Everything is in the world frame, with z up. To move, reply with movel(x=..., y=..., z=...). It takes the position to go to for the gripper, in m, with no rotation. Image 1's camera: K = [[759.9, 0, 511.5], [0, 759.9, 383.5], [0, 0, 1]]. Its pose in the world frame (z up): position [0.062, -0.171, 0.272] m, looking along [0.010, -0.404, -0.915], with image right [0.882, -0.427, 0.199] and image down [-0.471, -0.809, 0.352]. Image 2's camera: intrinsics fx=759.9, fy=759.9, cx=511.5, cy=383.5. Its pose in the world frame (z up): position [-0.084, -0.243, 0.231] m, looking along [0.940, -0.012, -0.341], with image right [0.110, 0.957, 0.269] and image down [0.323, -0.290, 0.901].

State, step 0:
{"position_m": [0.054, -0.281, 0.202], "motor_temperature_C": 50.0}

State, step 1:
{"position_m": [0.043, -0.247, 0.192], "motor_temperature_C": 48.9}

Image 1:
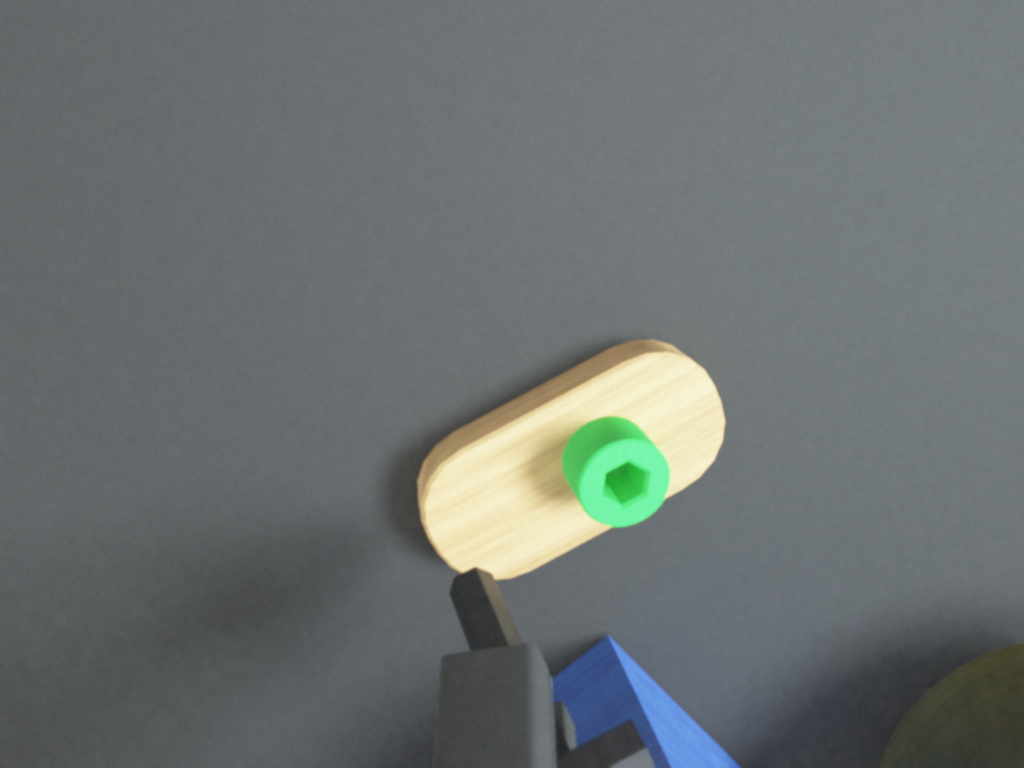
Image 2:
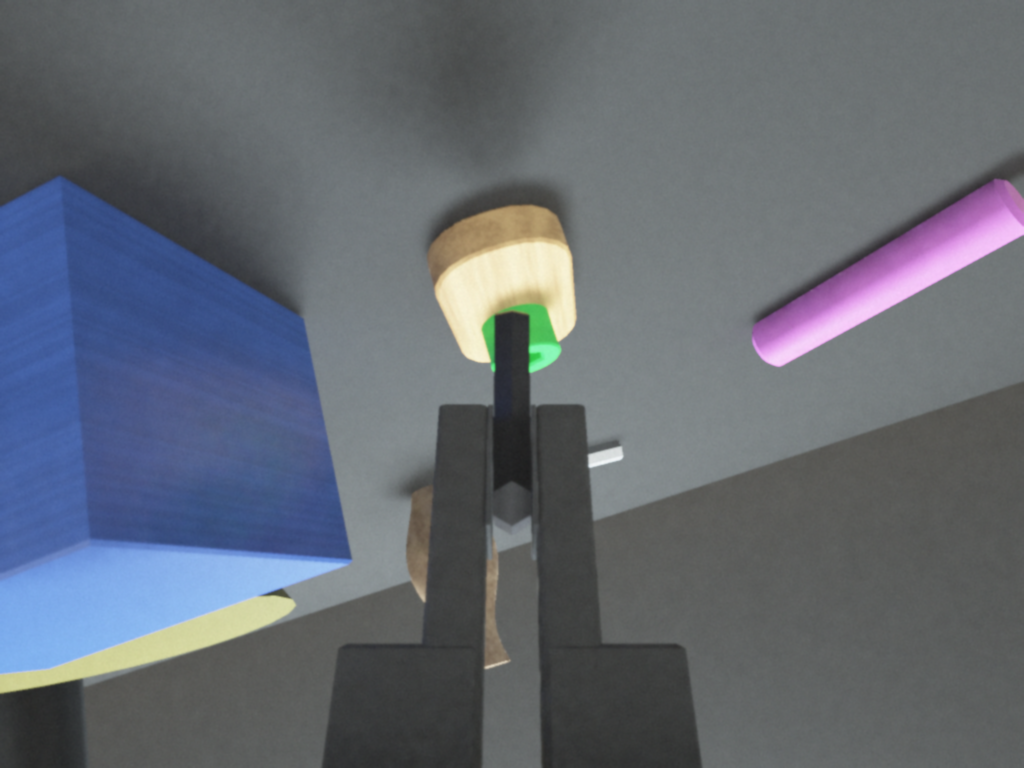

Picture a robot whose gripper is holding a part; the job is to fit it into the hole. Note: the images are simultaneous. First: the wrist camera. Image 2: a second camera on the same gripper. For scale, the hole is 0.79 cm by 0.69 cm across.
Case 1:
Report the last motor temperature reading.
48.9 C
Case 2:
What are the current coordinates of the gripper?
[0.043, -0.247, 0.192]
